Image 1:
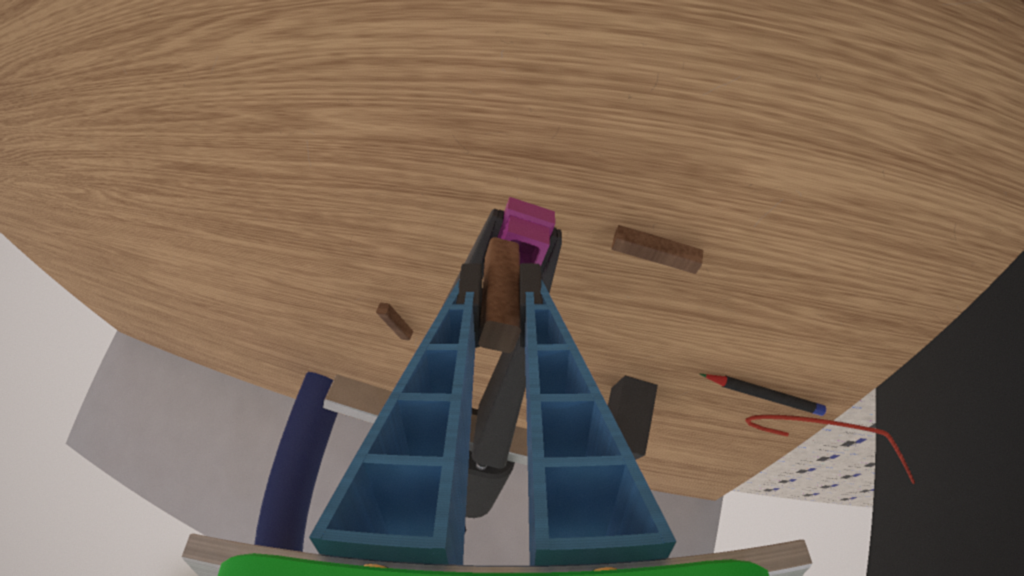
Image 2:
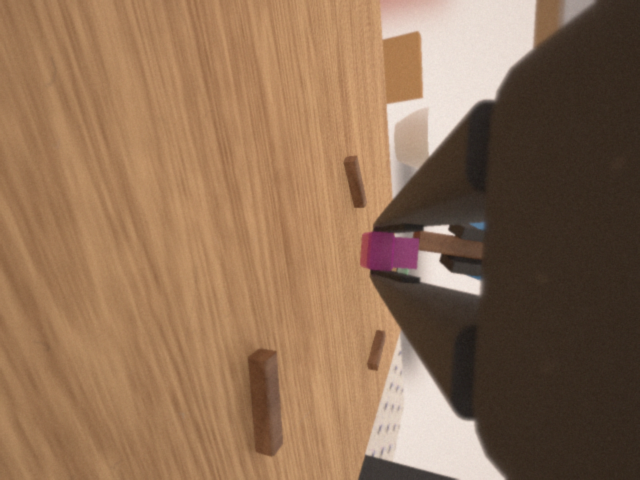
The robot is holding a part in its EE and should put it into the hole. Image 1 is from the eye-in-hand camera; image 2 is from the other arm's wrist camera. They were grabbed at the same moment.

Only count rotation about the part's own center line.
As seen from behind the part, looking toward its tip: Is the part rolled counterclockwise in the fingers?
no

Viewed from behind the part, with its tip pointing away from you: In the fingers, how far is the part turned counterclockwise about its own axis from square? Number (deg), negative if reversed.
-15.9
